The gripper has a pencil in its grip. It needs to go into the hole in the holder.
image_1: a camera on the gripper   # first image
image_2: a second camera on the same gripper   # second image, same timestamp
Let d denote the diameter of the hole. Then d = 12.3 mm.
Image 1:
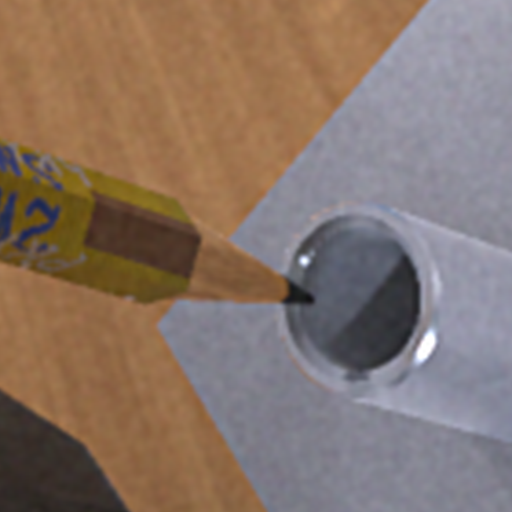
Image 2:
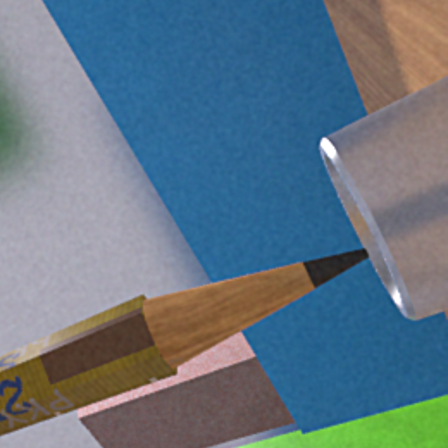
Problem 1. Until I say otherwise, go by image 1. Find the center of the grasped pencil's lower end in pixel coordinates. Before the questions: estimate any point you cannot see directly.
[310, 299]

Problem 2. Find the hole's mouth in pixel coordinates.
[350, 295]

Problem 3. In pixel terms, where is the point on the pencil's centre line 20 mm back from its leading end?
[146, 246]

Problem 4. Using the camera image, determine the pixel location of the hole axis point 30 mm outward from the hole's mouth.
[88, 211]

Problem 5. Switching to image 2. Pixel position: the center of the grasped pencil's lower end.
[367, 252]

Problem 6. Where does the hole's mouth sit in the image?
[362, 230]

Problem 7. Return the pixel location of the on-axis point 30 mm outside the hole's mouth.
[44, 362]

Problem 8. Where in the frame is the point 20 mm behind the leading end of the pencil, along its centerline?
[144, 339]

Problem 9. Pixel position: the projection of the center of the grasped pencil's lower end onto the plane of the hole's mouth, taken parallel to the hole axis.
[369, 251]

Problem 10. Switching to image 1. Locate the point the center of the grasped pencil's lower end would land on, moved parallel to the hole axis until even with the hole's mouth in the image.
[311, 300]

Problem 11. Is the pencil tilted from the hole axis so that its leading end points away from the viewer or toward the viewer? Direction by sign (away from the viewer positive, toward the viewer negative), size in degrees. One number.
0.5

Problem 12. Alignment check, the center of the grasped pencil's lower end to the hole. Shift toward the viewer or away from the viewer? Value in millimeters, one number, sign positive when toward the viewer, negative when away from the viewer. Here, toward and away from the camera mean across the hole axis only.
3.8

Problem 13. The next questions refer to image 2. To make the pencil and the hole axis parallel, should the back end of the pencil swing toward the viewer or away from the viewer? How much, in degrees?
0.5 degrees away
